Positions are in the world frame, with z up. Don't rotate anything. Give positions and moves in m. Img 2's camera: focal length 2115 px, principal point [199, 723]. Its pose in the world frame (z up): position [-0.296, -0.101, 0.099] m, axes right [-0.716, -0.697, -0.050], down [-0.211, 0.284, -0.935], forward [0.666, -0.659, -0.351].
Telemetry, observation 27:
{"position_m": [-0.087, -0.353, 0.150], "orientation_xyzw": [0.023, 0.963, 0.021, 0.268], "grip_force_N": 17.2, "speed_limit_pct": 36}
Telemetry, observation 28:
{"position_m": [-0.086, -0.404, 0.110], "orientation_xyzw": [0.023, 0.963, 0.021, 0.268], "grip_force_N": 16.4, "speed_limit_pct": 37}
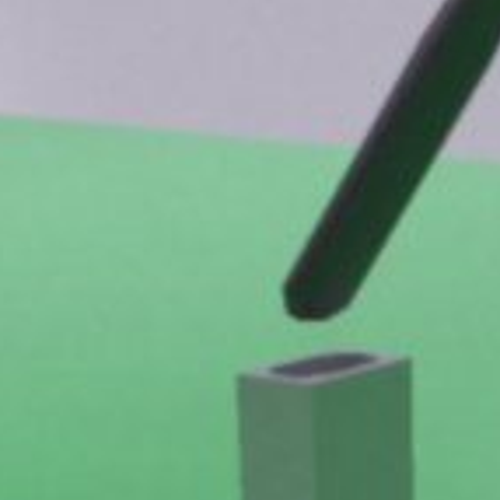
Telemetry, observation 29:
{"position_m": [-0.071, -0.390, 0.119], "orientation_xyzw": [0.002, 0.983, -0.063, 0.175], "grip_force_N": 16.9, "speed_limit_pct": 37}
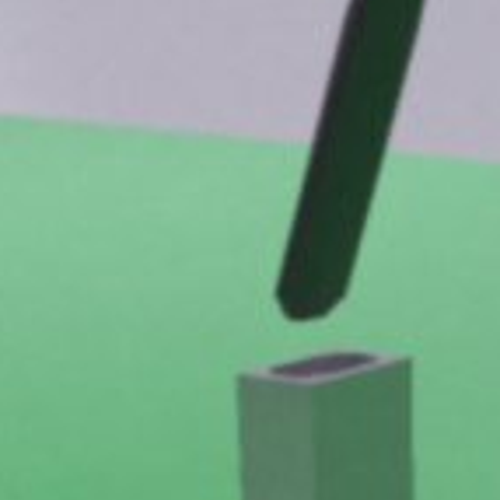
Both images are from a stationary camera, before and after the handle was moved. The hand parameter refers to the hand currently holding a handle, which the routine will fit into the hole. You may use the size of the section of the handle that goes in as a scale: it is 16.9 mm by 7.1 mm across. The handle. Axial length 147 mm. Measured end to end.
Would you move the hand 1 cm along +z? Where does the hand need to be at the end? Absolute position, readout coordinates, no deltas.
[-0.071, -0.390, 0.129]
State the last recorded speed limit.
37%
